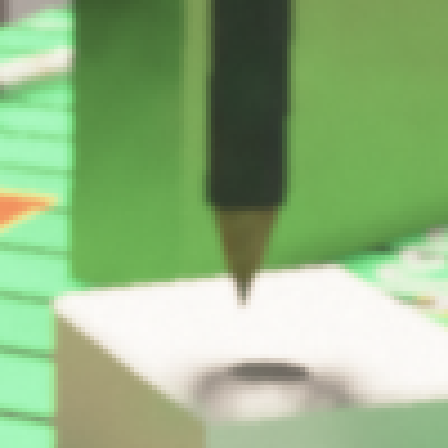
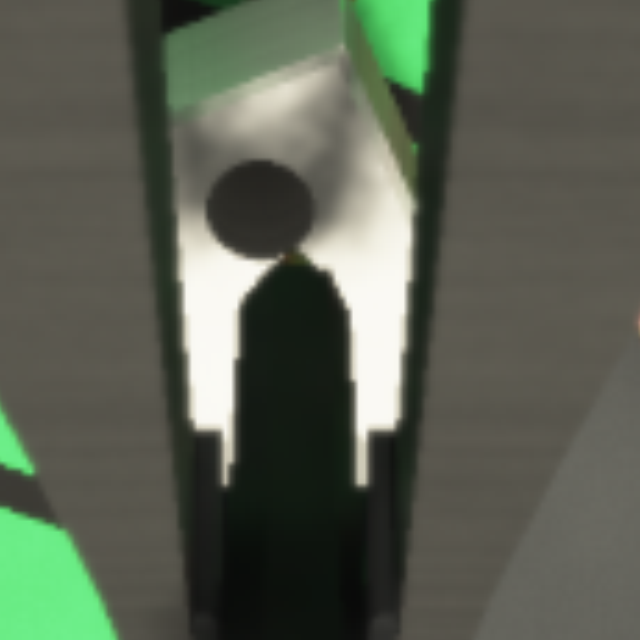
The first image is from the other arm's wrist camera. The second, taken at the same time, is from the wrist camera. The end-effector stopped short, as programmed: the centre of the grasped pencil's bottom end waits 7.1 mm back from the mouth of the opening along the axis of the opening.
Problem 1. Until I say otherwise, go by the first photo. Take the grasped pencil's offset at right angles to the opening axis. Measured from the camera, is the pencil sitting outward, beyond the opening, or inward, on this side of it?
Outward

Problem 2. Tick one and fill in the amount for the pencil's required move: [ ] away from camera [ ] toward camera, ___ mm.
Toward camera, 2.0 mm

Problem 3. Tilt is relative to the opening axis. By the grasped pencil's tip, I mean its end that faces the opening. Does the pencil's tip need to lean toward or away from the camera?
It needs to lean away from the camera.

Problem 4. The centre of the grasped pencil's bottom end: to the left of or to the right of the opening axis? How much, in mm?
Left, 3.4 mm
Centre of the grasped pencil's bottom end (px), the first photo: (242, 308)
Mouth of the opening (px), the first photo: (269, 370)
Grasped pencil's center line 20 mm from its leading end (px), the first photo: (247, 145)
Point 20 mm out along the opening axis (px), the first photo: (274, 211)
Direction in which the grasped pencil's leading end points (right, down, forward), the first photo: [0.02, 0.98, 0.20]
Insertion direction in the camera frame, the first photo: [0.03, 0.95, 0.30]
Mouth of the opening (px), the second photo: (260, 211)
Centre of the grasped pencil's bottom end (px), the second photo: (294, 253)
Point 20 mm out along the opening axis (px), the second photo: (257, 272)
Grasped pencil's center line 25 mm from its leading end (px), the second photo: (294, 367)
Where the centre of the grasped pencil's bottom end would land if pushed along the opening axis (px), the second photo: (294, 232)
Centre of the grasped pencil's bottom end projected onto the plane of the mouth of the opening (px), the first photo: (241, 364)
